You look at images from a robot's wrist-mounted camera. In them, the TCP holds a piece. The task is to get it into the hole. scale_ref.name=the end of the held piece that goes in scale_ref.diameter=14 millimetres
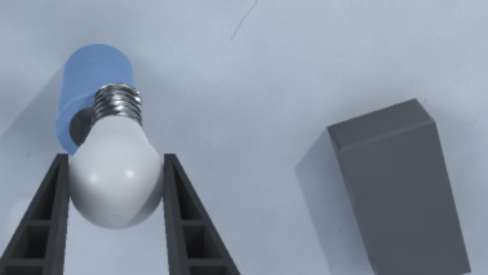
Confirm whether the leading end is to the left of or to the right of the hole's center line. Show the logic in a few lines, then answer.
Leading end at [117, 99], hole at [95, 129]
Gap along the axis ≈ 1.4 mm
Pushed straight in, it lands at [117, 97]
Its miss has a component of 20.7 px right
Scale that way ≈ 3.5 px/mm
Offset = 20.7 / 3.5 = 5.9 mm
Final answer: Right
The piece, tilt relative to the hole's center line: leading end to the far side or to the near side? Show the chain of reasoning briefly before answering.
If it were straight, the piece would be seen about 30° from end-on
It's seen about 42° from end-on
Its back end leans 42 - 30 = 12° to the far side, so its leading end points to the near side
Final answer: Near side
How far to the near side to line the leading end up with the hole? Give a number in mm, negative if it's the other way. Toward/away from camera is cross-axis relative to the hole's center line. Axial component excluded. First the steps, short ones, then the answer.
Leading end at [117, 99], hole at [95, 129]
Gap along the axis ≈ 1.4 mm
Pushed straight in, it lands at [117, 97]
Its miss has a component of 32.8 px to the near side
Scale that way ≈ 3.03 px/mm
Offset = 32.8 / 3.03 = 10.8 mm
Final answer: -10.8
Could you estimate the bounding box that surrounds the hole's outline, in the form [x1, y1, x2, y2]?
[69, 106, 122, 152]
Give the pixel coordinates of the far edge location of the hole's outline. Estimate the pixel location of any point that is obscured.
[95, 152]
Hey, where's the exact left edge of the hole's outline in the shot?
[68, 129]
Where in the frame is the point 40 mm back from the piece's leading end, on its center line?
[115, 215]
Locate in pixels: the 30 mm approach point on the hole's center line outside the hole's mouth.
[92, 195]
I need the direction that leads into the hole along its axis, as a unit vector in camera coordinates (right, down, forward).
[0.00, -0.40, 0.92]
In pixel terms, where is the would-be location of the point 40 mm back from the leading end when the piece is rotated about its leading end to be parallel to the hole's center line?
[117, 189]
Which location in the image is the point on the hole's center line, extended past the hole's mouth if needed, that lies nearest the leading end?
[95, 132]
